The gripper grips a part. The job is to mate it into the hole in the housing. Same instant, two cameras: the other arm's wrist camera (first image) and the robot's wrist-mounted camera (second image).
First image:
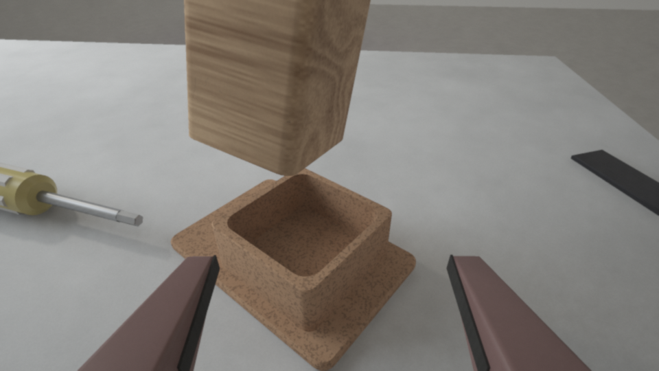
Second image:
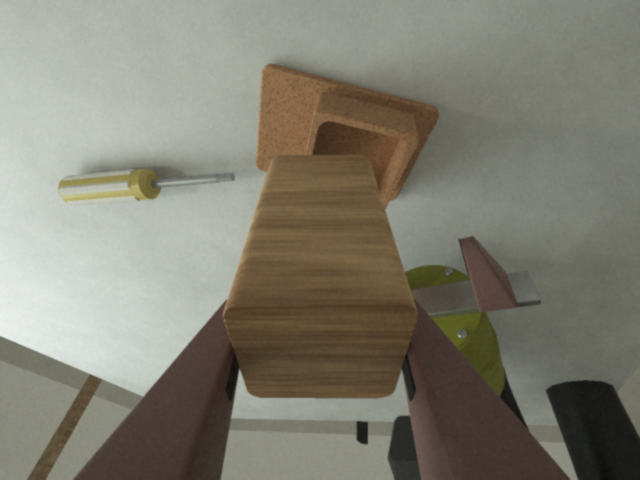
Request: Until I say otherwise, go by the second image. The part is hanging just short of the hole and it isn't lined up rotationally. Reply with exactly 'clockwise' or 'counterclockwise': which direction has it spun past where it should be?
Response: counterclockwise
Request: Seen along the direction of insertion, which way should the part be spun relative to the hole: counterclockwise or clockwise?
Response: It should be spun clockwise.
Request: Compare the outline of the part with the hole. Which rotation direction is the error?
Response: Counterclockwise
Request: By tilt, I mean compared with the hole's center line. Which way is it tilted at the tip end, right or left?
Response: left
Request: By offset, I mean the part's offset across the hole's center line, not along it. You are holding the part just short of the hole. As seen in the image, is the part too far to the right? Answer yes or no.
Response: No
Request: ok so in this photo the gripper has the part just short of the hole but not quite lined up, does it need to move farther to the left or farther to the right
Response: farther to the right
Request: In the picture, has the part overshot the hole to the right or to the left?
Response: It has overshot to the left.
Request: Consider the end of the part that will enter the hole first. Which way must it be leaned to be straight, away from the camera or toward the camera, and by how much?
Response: Toward the camera, 9°
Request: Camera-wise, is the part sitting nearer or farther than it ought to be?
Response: nearer
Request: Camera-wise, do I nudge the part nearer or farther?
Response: farther
